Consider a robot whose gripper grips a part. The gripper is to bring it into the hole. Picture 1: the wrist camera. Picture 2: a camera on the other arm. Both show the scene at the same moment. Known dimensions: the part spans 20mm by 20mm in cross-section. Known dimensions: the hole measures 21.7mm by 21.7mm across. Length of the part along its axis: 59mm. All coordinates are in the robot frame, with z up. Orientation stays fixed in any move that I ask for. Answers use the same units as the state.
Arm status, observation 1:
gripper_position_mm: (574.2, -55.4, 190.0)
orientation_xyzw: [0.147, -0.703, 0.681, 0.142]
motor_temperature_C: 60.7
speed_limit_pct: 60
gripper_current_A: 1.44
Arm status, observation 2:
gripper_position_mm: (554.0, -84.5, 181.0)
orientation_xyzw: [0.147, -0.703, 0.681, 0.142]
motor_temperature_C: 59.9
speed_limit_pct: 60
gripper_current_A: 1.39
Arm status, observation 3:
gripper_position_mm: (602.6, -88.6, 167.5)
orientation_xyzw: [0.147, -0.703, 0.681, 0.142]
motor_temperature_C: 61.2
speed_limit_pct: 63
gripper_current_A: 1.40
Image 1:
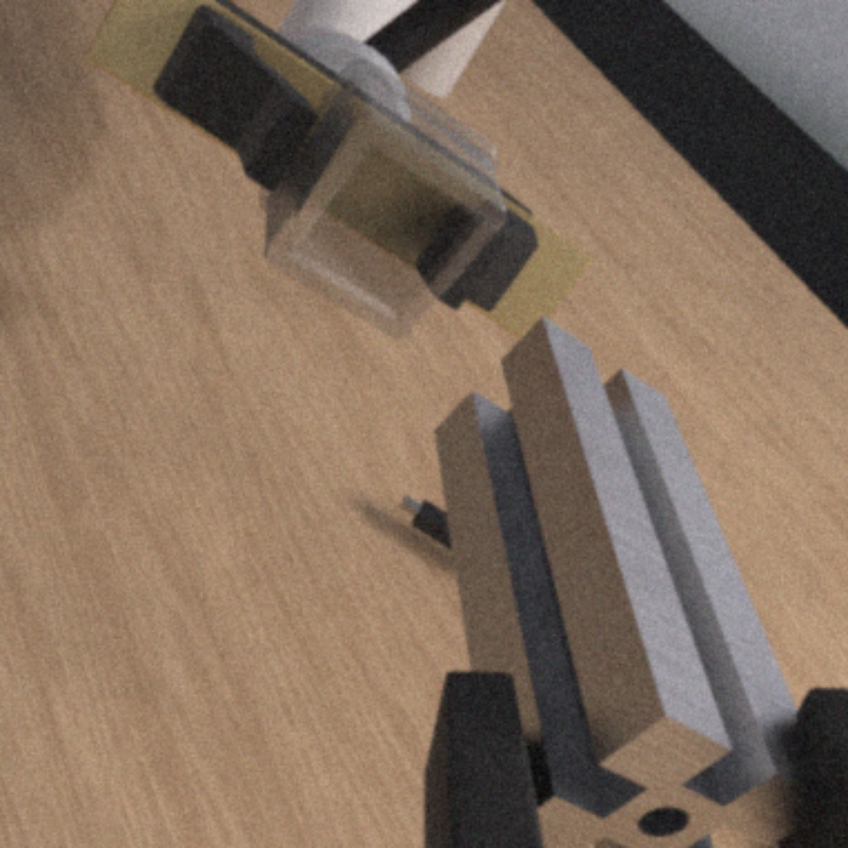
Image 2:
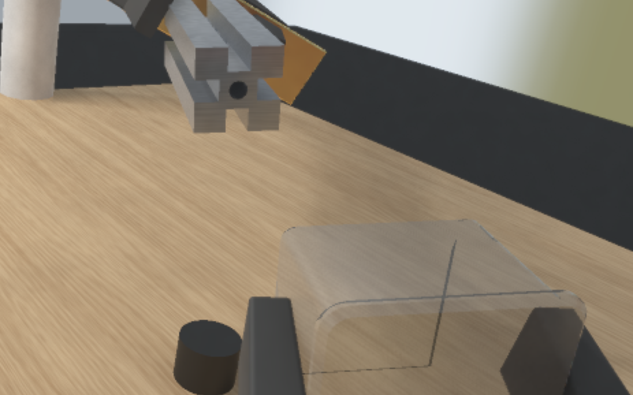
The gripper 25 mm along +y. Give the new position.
(602.6, -63.6, 167.5)
